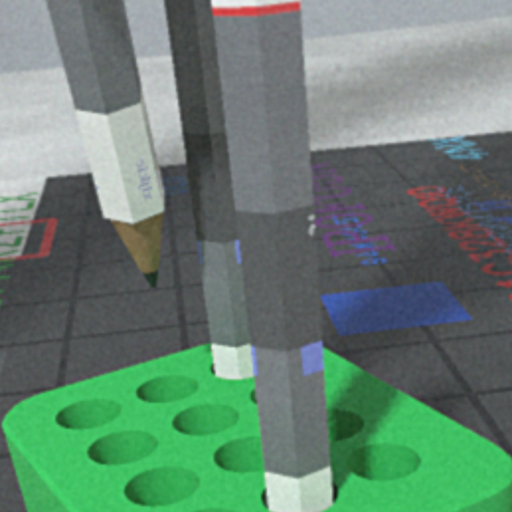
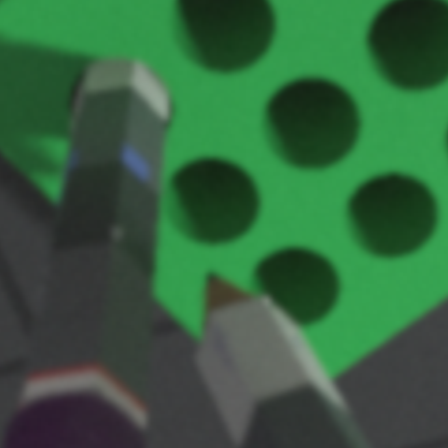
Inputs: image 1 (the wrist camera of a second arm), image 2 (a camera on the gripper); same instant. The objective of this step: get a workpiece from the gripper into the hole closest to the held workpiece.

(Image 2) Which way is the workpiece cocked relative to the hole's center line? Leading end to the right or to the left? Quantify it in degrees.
left, 14 deg
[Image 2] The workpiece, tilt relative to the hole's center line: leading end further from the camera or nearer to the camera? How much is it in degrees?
further, 2 deg
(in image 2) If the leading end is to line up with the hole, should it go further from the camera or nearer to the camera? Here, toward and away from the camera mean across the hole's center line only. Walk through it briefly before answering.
Image 2: leading end at (210, 275), hole at (212, 202)
Image 1: leading end at (153, 286), hole at (167, 388)
Let g be the gap along the axis, d the offset away from image 2's camera, and s the offset to the right in image 2
s ≈ -0.1 mm
In image 2 it looks 7.0 mm out along the axis: 0.44 g + 0.9 d = 7.0
In image 1 it looks 15.5 mm out along the axis: 0.91 g + 0.15 d - 0.39 s = 15.5
Solving: g = 17.1 mm, d = -0.6 mm
So: further
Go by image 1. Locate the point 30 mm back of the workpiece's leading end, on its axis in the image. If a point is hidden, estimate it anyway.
(105, 84)
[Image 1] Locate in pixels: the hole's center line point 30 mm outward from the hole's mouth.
(134, 199)
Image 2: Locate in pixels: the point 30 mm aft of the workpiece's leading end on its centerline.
(300, 442)
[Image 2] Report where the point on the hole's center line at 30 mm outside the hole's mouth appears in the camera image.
(210, 351)
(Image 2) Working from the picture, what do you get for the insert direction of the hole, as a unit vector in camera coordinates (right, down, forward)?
[-0.10, -0.60, 0.79]
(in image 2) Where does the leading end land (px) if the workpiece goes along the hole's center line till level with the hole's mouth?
(211, 196)
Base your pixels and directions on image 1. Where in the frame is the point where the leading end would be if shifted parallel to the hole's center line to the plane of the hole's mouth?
(171, 388)
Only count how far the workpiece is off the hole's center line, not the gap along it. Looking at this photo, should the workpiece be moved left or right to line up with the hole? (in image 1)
It should be moved left.
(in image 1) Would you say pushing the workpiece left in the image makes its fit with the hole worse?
No
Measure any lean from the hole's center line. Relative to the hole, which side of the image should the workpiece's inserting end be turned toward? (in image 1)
Left
